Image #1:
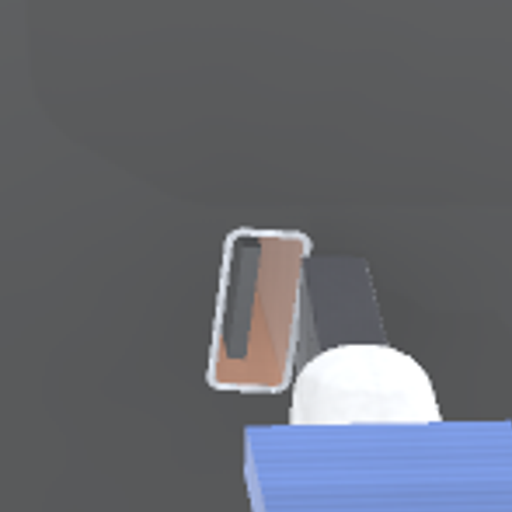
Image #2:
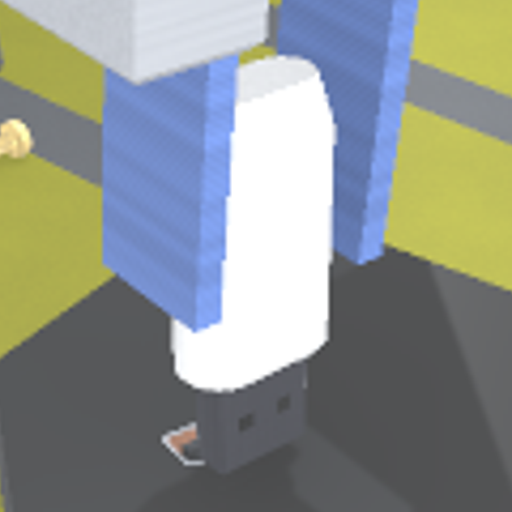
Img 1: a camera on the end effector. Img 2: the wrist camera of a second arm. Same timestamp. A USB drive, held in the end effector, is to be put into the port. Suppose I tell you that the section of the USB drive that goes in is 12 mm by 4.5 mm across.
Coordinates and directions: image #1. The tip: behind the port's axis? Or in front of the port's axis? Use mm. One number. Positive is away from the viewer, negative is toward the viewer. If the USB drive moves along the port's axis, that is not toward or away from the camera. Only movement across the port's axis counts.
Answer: 1.5
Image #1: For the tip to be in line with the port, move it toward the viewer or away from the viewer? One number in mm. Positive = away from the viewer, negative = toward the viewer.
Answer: -1.5
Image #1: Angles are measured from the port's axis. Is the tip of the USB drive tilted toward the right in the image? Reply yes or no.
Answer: yes
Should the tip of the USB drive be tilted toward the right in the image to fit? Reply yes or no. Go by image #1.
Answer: no
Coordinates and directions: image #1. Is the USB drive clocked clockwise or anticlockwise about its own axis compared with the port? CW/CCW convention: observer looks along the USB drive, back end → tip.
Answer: anticlockwise
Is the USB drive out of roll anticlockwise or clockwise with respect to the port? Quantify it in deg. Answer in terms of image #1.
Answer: 5 degrees anticlockwise
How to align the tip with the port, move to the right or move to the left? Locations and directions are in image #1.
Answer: left
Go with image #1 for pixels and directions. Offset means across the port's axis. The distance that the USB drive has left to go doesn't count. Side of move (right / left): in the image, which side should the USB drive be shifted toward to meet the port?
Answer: Left
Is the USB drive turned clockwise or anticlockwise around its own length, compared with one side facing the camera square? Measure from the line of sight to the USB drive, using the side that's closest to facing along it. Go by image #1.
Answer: clockwise
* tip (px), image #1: (329, 324)
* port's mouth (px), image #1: (258, 311)
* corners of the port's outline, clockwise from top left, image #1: (233, 234), (304, 238), (282, 386), (213, 382)
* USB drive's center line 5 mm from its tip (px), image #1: (339, 375)
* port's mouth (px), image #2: (224, 433)
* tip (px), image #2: (251, 446)
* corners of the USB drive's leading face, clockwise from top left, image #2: (196, 458), (279, 417), (306, 434), (222, 477)
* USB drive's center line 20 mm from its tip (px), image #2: (251, 287)
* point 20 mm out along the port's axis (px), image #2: (235, 281)
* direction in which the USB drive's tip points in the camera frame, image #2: [0.03, 0.76, 0.65]
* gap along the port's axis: 1.4 mm
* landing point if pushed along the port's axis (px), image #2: (250, 456)
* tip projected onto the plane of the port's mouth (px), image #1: (325, 312)
